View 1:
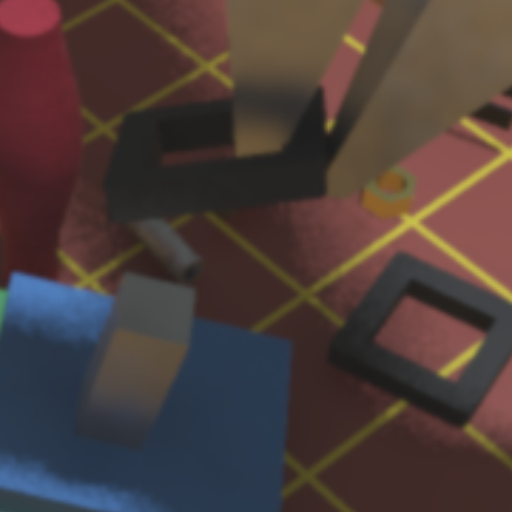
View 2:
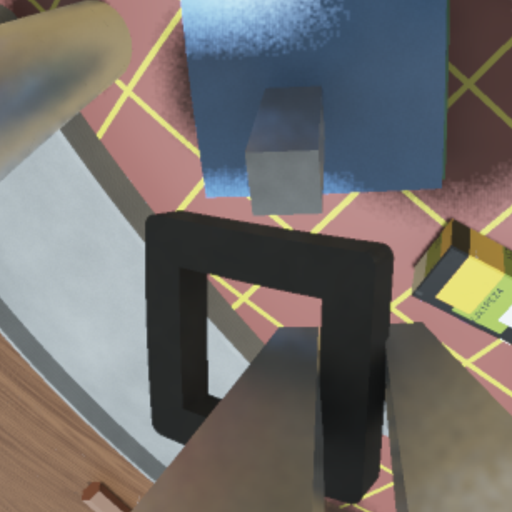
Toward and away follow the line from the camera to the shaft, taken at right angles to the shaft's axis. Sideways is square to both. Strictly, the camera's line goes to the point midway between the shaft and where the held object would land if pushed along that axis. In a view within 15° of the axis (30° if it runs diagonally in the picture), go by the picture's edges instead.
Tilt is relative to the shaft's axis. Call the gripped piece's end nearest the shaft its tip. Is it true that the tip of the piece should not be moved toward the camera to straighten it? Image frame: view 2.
No

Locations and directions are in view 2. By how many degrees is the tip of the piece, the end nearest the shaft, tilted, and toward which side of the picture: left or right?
29° to the right

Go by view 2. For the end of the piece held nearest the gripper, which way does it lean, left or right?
left

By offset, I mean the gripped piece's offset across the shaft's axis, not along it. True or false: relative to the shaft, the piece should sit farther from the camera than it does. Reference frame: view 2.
False

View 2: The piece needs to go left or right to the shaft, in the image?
Left
